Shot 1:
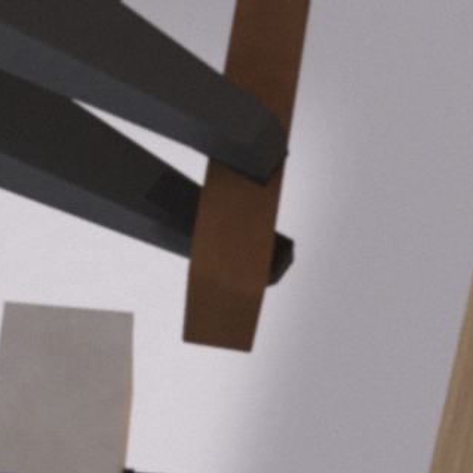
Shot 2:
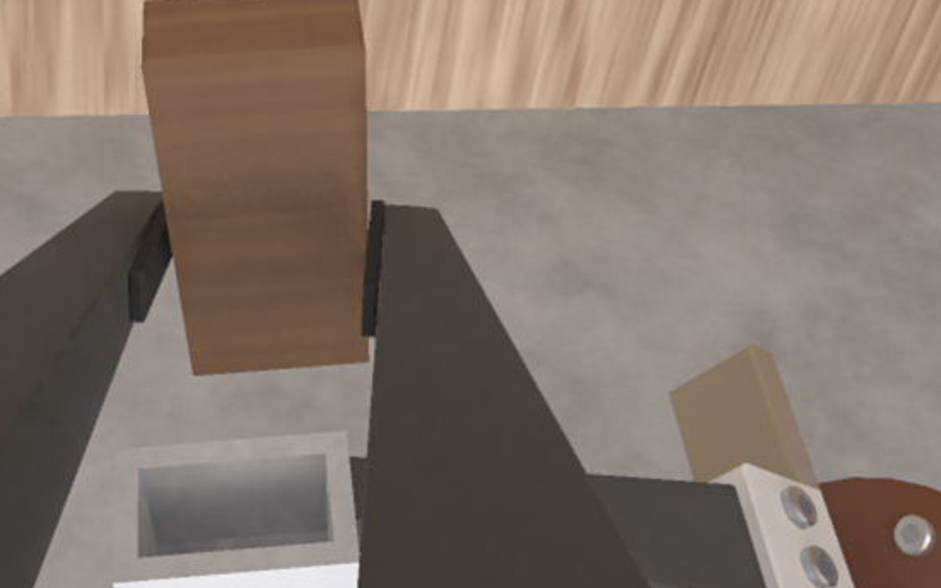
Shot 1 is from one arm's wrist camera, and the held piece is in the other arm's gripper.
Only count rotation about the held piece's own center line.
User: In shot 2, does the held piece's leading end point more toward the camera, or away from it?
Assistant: away
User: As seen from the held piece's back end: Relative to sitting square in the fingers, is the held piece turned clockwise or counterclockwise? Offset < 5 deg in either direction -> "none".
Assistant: counterclockwise
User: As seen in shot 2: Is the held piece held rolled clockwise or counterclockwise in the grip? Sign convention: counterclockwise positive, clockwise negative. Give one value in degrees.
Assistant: 9
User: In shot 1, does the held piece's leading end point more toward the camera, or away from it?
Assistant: toward
